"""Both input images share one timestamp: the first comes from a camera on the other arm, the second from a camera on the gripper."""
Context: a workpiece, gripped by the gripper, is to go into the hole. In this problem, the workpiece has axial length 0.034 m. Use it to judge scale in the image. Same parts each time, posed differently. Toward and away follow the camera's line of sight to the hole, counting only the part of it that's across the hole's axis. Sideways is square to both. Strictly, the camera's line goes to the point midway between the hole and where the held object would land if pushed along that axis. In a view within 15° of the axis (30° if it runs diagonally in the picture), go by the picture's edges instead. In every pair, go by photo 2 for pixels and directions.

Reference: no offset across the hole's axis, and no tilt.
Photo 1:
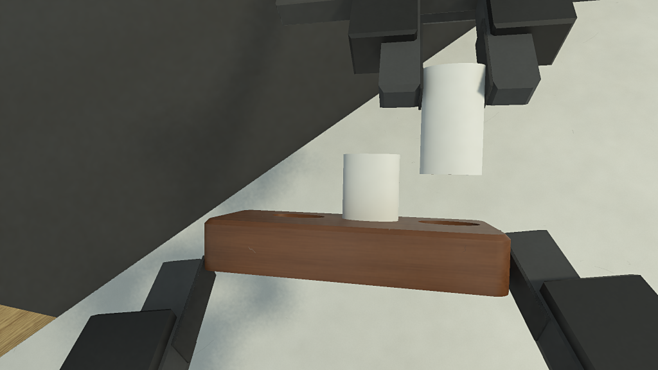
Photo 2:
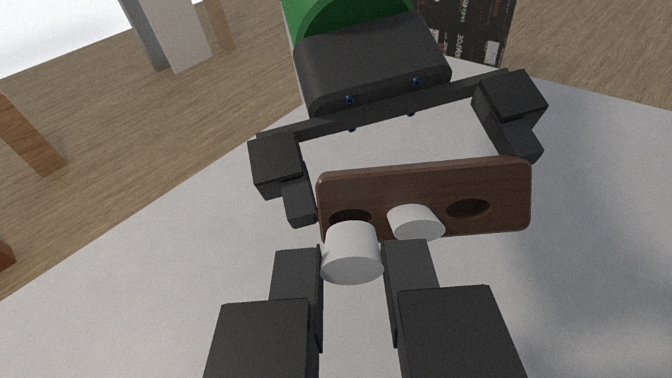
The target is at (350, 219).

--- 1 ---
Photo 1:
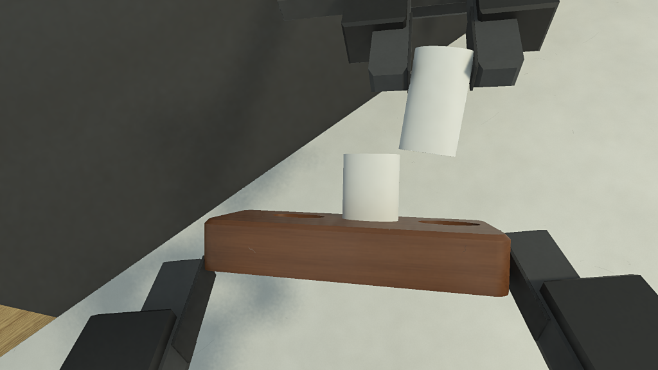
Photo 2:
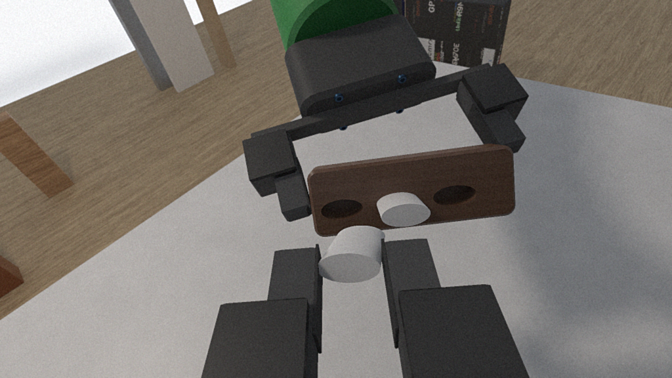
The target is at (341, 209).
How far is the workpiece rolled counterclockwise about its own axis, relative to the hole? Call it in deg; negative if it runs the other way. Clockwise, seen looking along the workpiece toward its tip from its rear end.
-3
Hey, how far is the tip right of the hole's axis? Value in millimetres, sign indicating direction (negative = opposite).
7.7
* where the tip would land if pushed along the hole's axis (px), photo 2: (359, 220)
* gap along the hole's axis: 22.8 mm

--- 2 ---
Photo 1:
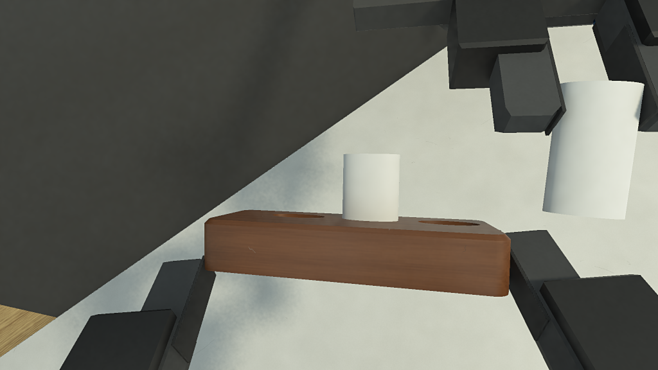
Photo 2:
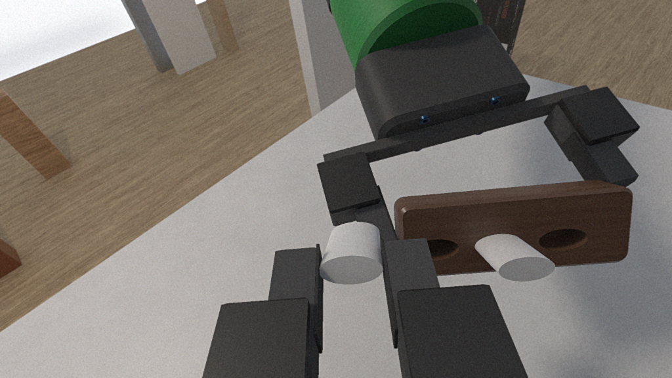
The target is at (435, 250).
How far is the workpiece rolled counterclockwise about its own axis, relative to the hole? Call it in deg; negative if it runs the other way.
0
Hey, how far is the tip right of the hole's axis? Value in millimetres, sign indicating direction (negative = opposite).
-27.2
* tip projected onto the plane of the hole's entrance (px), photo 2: (354, 228)
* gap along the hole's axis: 5.5 mm
